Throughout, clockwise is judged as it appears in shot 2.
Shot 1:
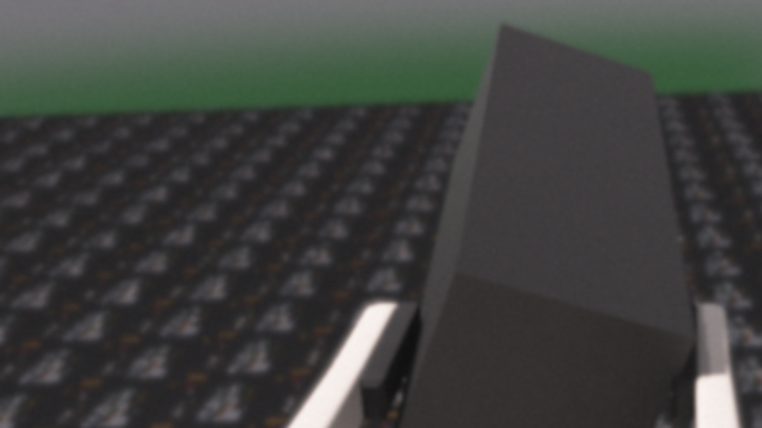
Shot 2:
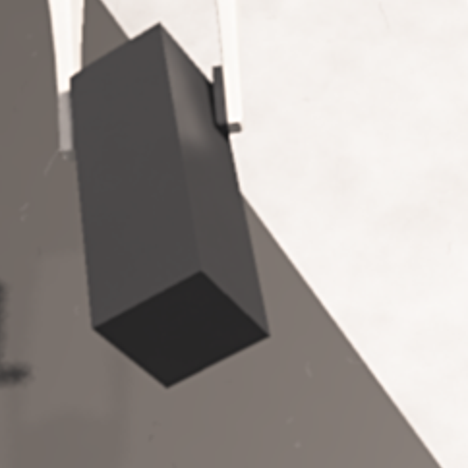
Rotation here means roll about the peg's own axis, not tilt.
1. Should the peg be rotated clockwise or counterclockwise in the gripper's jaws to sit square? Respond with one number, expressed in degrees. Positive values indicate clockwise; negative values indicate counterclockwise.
21
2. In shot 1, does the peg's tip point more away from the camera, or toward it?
Away
